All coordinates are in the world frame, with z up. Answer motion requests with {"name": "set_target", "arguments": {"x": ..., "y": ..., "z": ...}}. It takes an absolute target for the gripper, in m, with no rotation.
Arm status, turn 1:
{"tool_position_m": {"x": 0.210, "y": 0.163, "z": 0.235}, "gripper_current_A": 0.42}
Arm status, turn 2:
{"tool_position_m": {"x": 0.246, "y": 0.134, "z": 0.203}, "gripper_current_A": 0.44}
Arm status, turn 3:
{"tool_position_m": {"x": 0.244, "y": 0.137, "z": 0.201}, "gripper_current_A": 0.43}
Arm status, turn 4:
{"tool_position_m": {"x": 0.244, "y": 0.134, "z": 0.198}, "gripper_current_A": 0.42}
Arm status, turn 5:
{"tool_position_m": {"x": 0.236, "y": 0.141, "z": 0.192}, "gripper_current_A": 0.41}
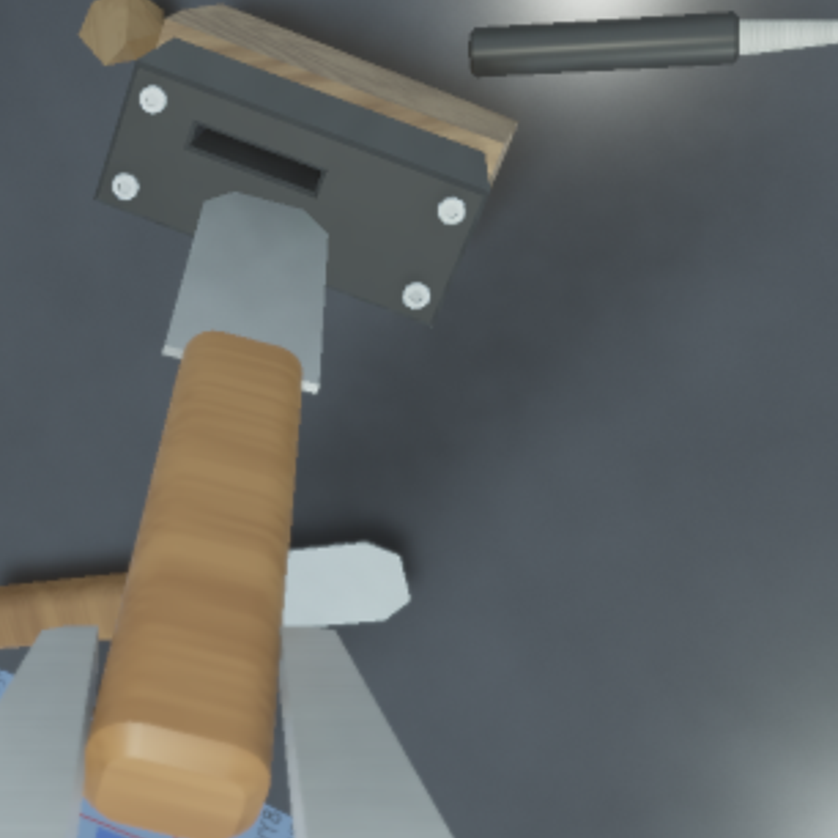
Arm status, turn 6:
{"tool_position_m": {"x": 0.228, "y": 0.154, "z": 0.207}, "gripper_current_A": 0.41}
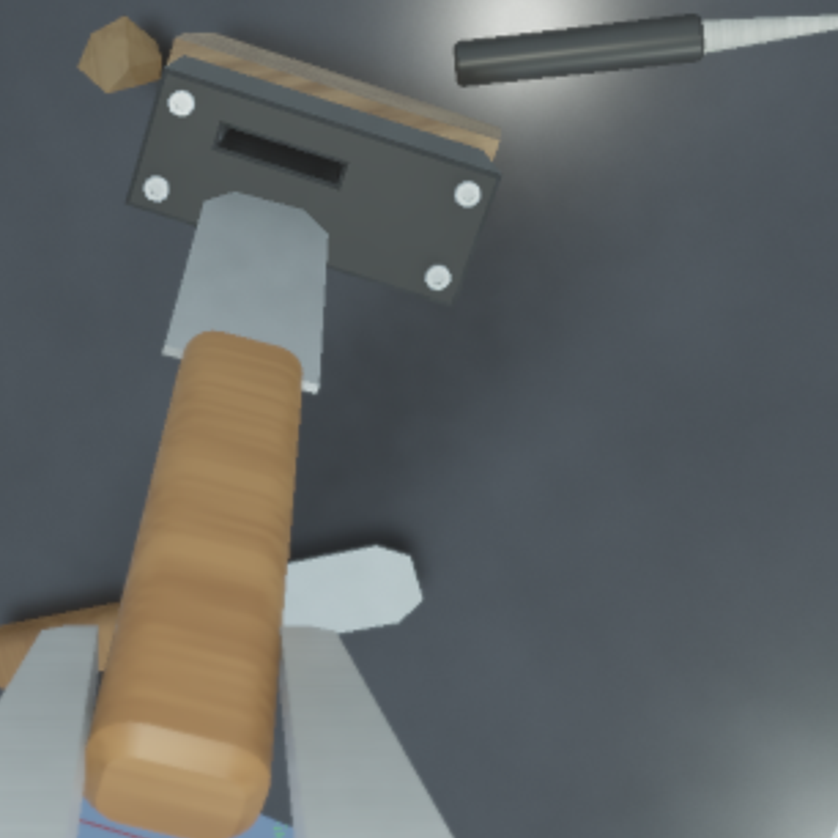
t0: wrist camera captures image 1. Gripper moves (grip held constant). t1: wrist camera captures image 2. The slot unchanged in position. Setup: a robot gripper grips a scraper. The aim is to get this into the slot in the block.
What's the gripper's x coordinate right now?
0.228 m
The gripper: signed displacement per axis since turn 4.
{"x": -0.016, "y": 0.020, "z": 0.009}
